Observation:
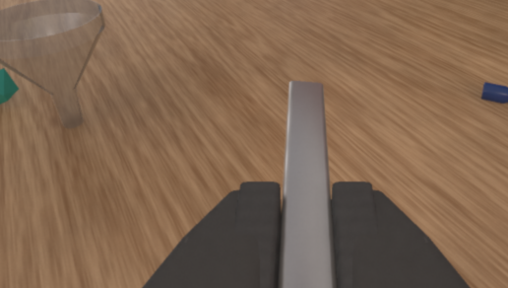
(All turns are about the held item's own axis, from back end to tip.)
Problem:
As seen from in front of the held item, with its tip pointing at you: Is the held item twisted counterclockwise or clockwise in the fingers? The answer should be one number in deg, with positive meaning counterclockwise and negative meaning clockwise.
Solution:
6
